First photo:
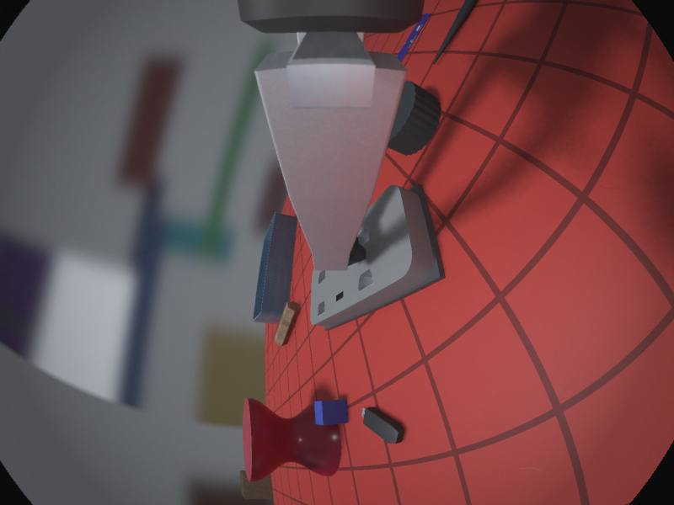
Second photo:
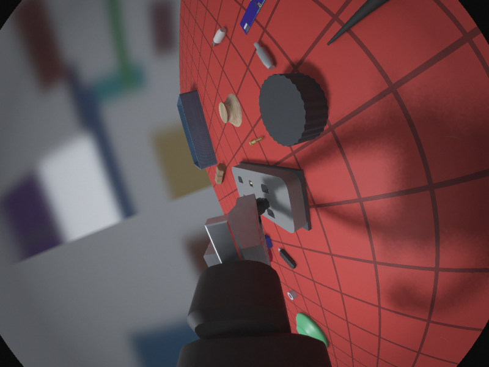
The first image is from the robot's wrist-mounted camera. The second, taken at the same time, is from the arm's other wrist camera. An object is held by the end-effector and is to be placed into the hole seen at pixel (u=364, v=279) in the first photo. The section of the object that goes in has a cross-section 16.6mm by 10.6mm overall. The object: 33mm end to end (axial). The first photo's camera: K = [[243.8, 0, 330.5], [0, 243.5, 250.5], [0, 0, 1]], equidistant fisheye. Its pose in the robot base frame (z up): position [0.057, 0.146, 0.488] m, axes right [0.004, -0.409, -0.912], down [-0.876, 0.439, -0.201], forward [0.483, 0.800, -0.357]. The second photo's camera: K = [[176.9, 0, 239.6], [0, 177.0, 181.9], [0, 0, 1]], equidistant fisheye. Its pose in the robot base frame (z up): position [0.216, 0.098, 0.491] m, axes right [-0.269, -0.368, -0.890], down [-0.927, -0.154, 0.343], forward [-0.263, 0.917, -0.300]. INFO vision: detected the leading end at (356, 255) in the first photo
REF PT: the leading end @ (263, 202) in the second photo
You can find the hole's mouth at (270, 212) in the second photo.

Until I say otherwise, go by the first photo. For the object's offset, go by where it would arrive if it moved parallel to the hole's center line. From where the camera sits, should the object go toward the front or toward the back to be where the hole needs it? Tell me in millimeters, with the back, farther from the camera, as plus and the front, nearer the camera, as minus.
-8.6 mm
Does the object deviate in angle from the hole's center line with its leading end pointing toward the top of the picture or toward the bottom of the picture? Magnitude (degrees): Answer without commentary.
Down, 11.7 deg
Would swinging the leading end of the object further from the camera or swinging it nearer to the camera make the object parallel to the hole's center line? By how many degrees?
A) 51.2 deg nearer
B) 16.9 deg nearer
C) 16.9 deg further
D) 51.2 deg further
B
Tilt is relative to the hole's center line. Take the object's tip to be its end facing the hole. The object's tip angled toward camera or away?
away
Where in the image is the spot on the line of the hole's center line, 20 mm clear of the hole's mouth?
(337, 274)
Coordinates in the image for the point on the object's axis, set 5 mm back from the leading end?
(351, 253)
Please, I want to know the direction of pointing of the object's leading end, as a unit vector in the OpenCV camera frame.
[0.71, 0.38, 0.59]
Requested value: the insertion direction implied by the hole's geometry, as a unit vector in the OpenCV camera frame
[0.91, 0.20, 0.36]
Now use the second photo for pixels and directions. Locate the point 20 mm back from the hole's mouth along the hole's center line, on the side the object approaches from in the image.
(256, 219)
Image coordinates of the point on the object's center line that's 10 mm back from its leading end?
(258, 205)
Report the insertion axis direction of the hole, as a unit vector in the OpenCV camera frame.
[0.89, -0.34, 0.30]
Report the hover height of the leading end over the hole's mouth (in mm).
5.2 mm
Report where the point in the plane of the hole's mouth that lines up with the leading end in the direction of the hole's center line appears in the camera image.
(267, 200)
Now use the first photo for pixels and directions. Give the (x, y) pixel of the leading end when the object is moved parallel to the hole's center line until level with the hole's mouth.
(363, 257)
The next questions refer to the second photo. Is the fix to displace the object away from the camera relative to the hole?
Yes
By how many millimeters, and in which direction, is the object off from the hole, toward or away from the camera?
7.3 mm toward the camera
